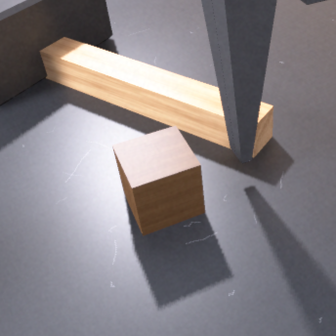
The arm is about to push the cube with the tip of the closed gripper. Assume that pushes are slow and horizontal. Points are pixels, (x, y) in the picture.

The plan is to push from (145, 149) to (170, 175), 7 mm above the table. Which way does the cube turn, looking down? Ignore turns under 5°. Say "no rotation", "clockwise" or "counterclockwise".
clockwise
